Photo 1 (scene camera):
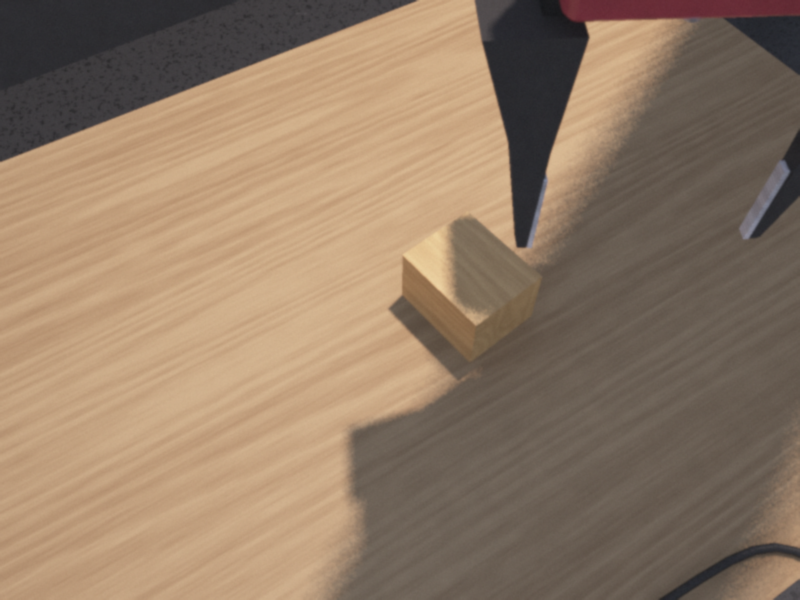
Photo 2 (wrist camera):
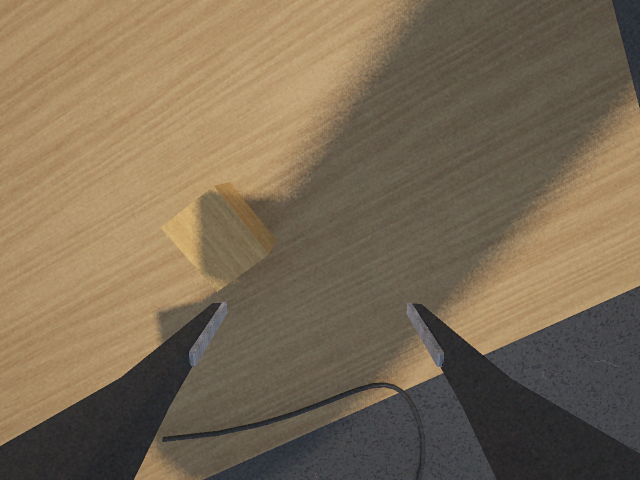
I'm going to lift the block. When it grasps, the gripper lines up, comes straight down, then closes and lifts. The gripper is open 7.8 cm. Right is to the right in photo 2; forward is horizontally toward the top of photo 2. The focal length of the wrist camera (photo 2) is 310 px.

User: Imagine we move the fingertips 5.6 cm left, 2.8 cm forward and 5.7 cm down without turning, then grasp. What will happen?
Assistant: It's held firmly, and lifts cleanly.

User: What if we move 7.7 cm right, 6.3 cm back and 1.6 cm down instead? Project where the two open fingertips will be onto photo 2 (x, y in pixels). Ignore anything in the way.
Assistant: (388, 400) and (533, 401)

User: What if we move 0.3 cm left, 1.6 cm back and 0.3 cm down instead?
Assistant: (225, 337) and (396, 338)

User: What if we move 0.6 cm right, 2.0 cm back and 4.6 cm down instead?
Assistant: (262, 301) and (393, 302)

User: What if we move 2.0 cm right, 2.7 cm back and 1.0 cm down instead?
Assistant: (277, 347) and (437, 347)
